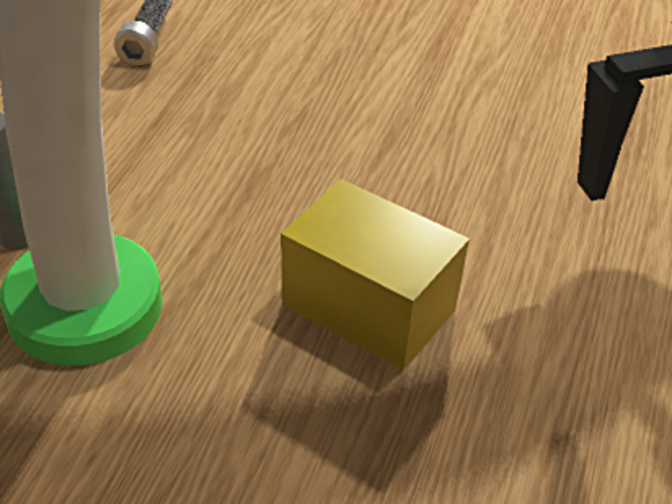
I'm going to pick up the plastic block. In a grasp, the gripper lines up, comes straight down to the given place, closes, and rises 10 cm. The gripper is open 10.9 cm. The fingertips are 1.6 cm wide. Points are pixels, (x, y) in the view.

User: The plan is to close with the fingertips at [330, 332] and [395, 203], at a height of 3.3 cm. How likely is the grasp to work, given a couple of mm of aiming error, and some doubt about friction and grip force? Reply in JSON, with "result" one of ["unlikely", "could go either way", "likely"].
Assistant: {"result": "likely"}
